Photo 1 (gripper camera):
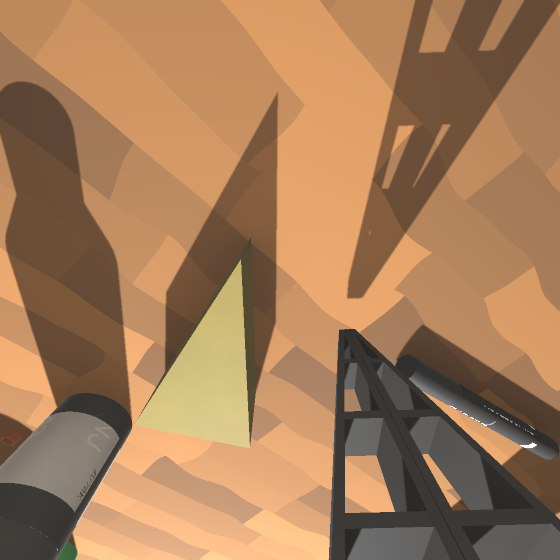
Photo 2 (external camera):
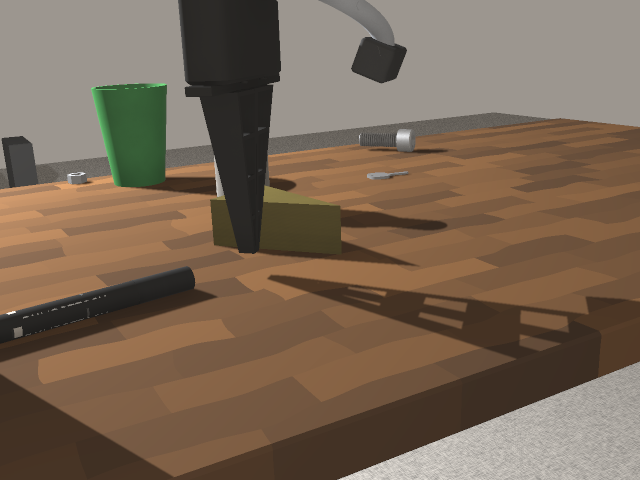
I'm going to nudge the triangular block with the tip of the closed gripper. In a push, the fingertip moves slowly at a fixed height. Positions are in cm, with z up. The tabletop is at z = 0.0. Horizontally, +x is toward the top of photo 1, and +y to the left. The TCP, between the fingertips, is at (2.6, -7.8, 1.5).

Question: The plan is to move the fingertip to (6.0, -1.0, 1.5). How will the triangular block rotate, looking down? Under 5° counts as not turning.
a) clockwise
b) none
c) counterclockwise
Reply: c

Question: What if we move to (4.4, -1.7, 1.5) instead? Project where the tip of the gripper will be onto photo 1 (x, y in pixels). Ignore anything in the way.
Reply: (234, 309)
